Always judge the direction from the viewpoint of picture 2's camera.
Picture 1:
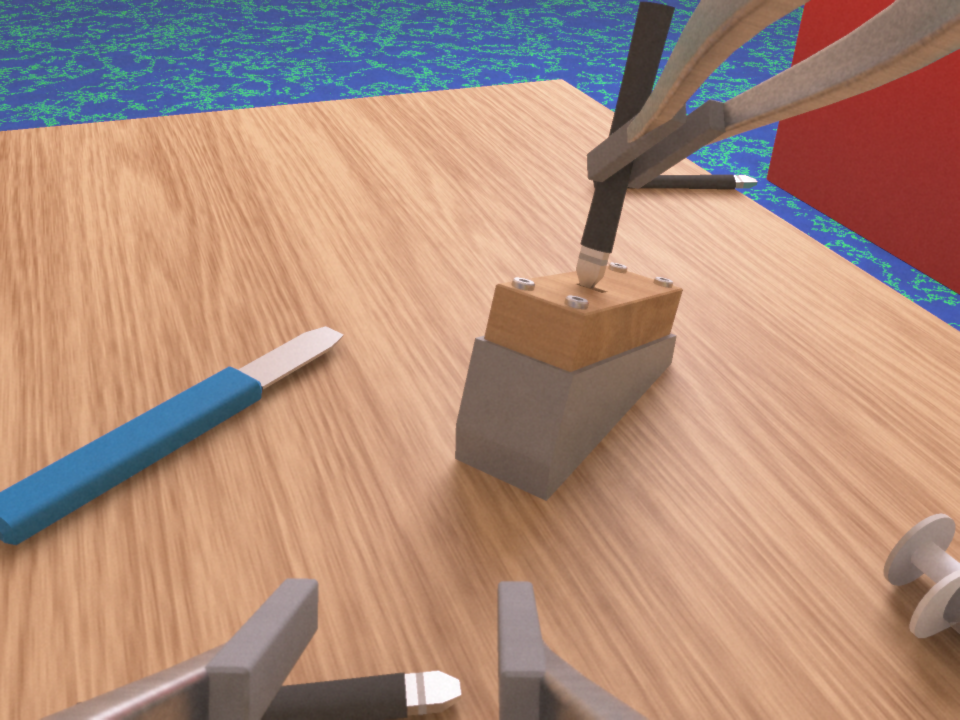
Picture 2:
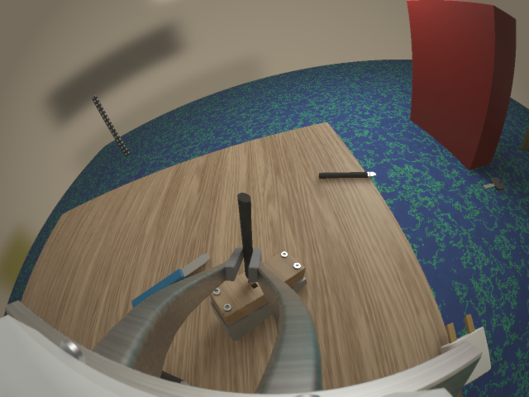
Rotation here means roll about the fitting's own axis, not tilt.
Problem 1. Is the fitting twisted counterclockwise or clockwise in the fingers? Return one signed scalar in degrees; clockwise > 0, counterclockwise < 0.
-29
